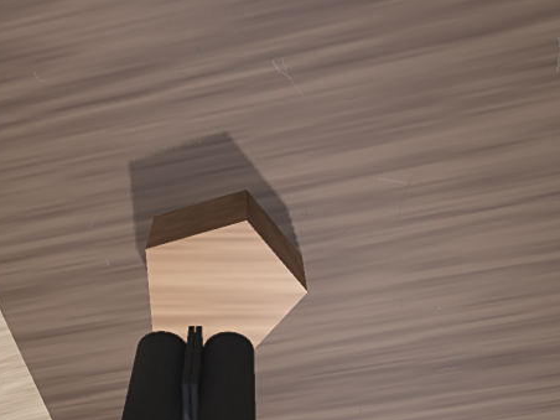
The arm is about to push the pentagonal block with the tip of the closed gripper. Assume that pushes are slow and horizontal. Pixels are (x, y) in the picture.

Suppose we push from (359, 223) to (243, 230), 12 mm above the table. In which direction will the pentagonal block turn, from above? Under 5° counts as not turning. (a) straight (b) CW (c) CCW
c
